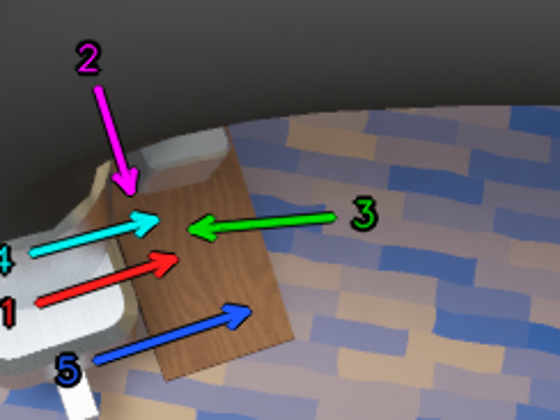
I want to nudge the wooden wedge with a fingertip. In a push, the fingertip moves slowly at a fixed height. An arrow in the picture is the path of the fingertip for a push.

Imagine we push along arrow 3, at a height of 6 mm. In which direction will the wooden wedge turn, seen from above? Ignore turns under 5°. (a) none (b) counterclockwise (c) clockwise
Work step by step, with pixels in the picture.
The push goes from (332, 217) to (193, 229).
In the picture, it goes mostly left.
The center of mass is at (184, 228).
The push's line passes through the center of mass.
Pushing left, through the center of mass, slides it with almost no turn.
Answer: a
